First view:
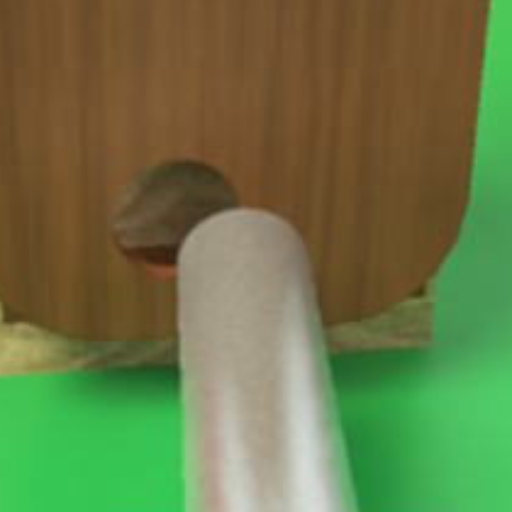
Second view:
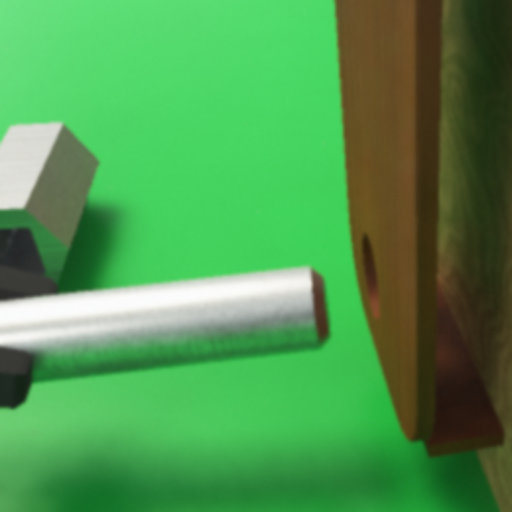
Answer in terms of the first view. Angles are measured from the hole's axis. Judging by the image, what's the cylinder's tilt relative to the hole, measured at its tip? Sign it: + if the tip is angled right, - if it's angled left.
7°

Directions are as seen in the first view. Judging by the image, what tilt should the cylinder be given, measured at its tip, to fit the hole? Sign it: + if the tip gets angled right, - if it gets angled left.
-7°

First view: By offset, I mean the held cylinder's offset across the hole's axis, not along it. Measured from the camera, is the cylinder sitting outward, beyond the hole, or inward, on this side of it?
Outward

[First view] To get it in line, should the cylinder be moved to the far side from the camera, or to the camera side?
To the camera side, 3 mm.

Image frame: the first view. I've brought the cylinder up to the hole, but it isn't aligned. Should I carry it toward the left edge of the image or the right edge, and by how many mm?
The left edge, 6 mm

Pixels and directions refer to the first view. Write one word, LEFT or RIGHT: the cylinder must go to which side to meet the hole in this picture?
LEFT
